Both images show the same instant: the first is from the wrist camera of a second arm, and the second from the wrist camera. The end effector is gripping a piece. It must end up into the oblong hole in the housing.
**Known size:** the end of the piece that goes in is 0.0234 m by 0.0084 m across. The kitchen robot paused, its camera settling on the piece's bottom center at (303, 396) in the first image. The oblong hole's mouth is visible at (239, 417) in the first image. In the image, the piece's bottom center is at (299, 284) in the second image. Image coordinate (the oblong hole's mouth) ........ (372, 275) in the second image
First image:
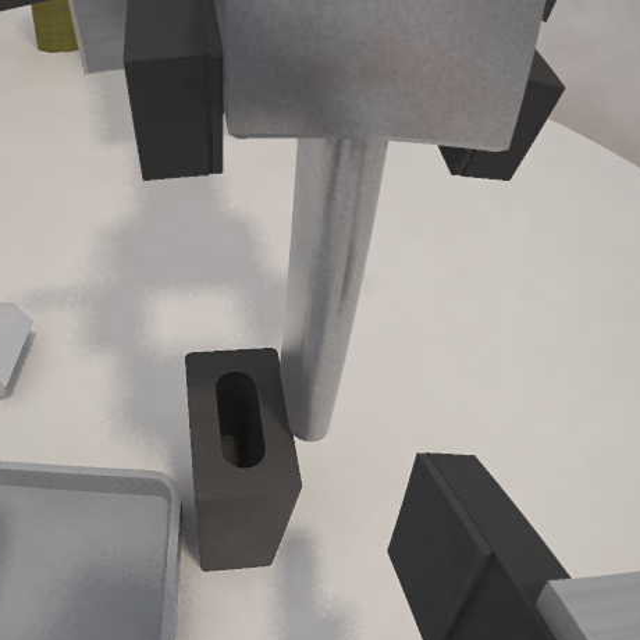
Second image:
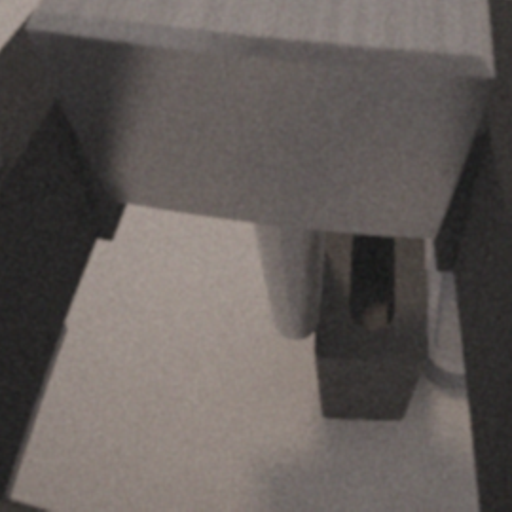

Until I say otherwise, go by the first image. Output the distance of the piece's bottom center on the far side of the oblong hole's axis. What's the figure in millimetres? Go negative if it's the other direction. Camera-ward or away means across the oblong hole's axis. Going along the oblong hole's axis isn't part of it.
+7.3

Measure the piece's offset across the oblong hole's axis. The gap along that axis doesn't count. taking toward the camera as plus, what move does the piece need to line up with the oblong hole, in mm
+7.3 mm

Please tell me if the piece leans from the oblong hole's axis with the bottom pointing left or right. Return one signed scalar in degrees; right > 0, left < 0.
+3

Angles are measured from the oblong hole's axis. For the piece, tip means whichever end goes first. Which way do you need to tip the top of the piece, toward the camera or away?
toward

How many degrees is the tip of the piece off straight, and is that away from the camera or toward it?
4°, toward the camera

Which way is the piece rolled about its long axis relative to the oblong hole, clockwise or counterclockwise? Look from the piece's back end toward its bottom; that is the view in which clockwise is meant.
clockwise
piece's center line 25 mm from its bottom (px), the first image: (316, 310)
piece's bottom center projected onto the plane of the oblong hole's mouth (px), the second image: (300, 286)
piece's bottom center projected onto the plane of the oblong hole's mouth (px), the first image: (302, 399)
